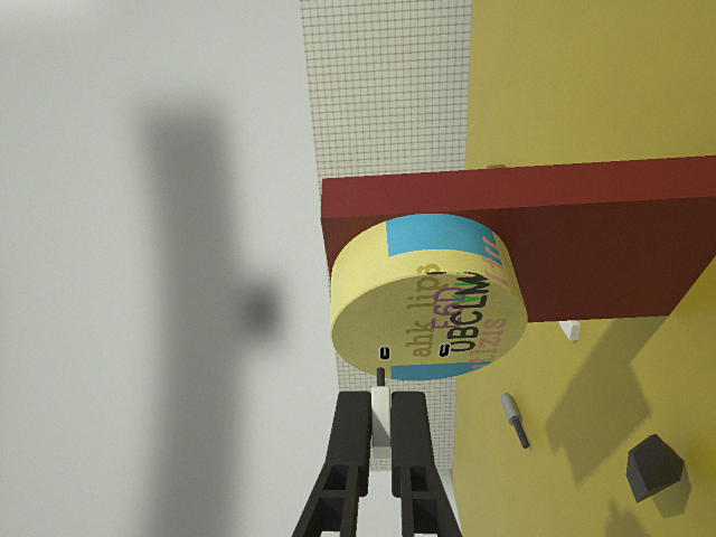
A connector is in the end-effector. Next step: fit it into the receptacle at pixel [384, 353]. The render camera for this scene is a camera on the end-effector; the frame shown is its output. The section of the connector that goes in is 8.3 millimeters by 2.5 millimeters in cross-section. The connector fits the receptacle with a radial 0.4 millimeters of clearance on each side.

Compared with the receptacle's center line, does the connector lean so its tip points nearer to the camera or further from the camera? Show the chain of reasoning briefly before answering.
If it were straight, the connector would be seen about 62° from end-on
It's seen about 66° from end-on
Its tail end leans 66 - 62 = 4° further from the camera, so its tip points nearer to the camera
Answer: Nearer
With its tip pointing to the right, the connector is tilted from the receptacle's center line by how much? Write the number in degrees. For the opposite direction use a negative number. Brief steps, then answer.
Tip at [380, 372]
20 mm back along its center line: [381, 436]
If it were straight, that would be at [384, 434]
The difference has a component of 2.7 px to the left
At about 3.45 px/mm, that's 2.7 / 3.45 = 0.8 mm
Its tail end leans asin(0.8 / 20) = 2° that way, so its tip points to the right
Answer: +2
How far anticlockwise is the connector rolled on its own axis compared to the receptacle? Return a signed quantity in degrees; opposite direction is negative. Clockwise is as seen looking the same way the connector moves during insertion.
0
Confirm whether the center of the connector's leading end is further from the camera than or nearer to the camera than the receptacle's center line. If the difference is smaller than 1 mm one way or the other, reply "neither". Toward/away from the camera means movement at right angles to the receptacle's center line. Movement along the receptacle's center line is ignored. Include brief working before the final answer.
Tip at [380, 372], receptacle at [384, 353]
Gap along the axis ≈ 16.8 mm
Pushed straight in, it lands at [378, 327]
Its miss has a component of 25.7 px nearer to the camera
Scale that way ≈ 1.51 px/mm
Offset = 25.7 / 1.51 = 17.0 mm
Answer: Nearer
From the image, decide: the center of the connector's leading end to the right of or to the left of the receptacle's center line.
Left
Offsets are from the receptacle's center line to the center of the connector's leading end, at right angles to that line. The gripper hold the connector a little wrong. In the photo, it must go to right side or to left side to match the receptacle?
Right side
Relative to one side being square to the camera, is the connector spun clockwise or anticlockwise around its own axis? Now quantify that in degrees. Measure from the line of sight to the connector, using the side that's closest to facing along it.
Anticlockwise, 1°
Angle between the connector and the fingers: 38°
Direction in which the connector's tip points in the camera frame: [0.01, -0.80, 0.60]
